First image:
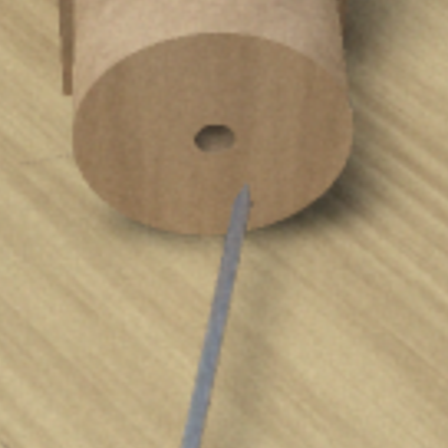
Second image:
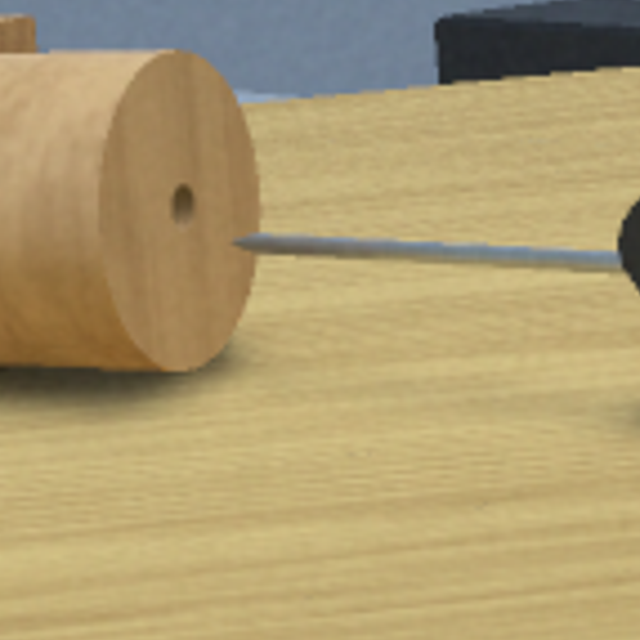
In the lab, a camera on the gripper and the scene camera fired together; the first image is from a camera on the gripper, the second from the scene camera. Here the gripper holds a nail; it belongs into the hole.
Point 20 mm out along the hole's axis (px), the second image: [374, 209]

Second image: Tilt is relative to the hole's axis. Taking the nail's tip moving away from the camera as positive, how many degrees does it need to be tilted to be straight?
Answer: -11.6°

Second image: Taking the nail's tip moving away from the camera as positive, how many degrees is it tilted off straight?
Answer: 11.6°
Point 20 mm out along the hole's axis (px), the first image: [223, 283]
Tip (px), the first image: [246, 184]
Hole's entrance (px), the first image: [215, 139]
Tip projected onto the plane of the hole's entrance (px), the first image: [245, 164]
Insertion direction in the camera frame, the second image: [-0.80, 0.08, 0.59]

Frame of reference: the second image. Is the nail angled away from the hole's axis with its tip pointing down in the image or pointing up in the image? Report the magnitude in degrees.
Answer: Up, 1.7°
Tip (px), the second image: [232, 242]
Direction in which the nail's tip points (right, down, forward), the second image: [-0.67, 0.07, 0.74]
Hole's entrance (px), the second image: [183, 207]
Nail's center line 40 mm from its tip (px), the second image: [583, 261]
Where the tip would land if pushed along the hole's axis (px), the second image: [205, 241]

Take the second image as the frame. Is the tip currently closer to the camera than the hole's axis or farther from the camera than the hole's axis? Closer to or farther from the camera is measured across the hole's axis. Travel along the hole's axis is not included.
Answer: Farther
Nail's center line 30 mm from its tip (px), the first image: [199, 407]

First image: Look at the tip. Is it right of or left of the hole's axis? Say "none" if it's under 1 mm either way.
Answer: Right

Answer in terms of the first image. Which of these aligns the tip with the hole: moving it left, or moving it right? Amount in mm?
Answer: Left, 3.0 mm
